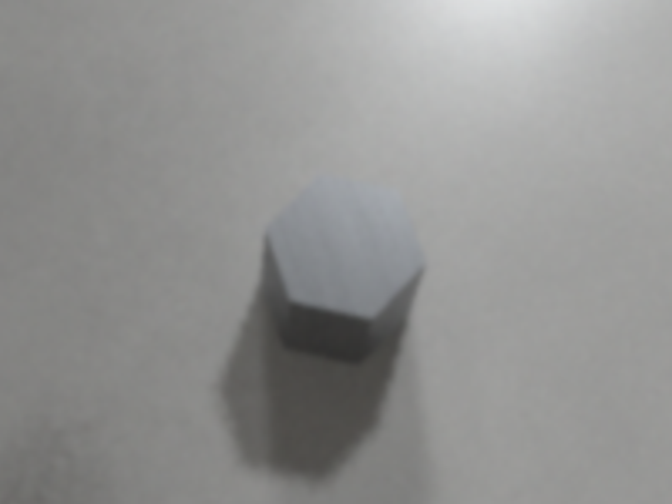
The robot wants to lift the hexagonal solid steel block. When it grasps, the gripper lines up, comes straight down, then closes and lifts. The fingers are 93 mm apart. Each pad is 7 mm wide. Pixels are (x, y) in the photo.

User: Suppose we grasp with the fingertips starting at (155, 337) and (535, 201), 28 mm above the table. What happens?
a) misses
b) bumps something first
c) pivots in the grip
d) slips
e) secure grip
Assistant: e
